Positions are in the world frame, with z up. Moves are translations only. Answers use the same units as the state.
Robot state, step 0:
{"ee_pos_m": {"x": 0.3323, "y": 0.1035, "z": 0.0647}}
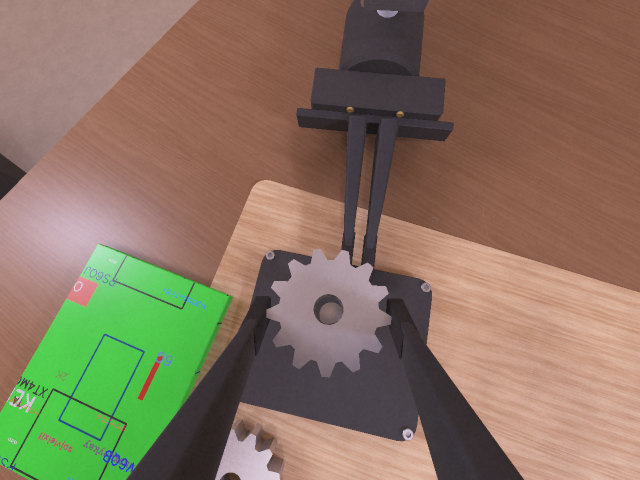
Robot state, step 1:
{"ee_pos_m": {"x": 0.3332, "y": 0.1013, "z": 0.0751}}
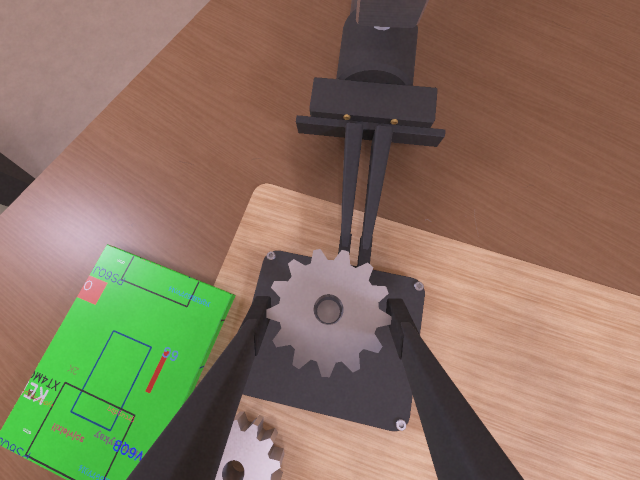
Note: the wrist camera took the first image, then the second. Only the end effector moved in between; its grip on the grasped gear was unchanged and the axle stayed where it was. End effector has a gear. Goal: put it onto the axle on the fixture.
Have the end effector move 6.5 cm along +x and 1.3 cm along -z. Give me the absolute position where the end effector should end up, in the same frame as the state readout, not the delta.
{"x": 0.3982, "y": 0.1013, "z": 0.0621}
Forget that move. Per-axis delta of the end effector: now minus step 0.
{"x": 0.0009, "y": -0.0022, "z": 0.0104}
